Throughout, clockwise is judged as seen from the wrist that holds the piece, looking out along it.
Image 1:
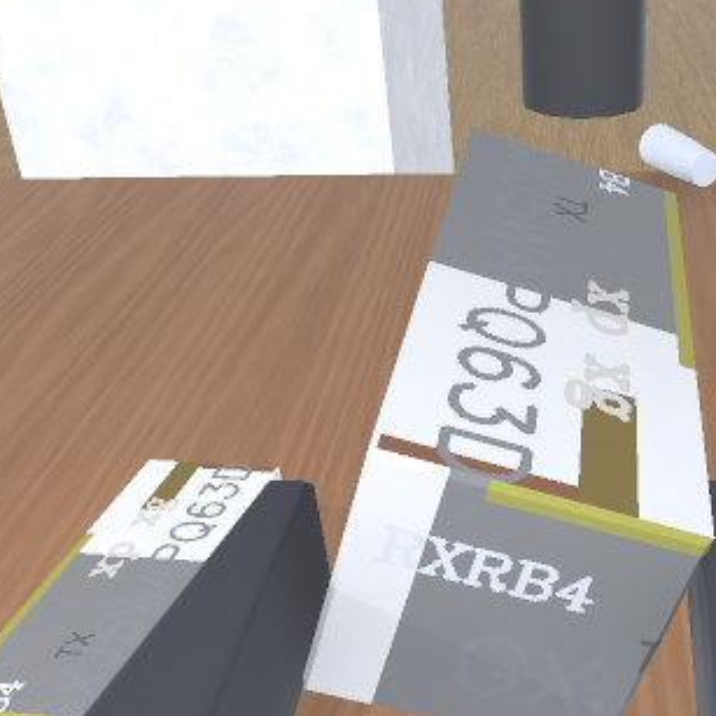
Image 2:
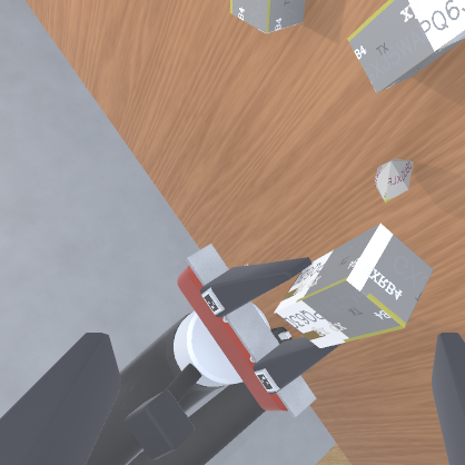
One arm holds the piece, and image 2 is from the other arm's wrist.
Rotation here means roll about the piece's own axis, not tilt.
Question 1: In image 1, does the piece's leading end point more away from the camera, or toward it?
Away
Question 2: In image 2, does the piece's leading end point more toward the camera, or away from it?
Toward
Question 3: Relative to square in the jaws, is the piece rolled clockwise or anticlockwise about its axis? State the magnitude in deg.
Clockwise, 19°
